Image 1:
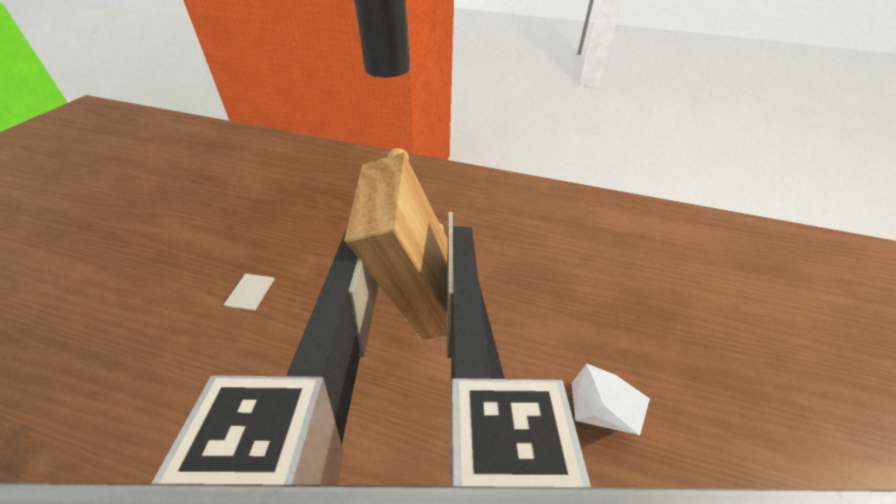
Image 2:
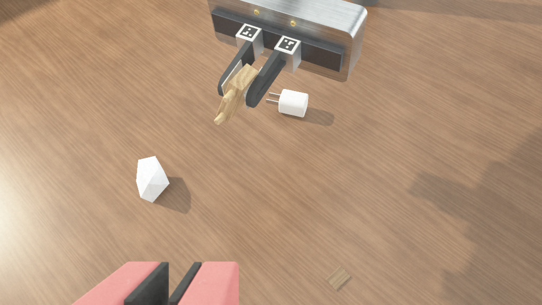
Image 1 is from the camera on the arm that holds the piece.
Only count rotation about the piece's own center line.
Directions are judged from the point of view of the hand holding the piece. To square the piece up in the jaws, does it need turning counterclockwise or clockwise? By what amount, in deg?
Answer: 20° clockwise
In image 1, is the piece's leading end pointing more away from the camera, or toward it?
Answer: Away
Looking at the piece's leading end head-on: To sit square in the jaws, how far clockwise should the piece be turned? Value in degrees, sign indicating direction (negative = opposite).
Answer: -20
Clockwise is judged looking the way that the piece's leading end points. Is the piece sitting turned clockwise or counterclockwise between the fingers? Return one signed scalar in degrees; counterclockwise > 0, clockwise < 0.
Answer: 20
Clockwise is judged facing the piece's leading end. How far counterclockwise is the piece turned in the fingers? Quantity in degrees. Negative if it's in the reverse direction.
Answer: -20
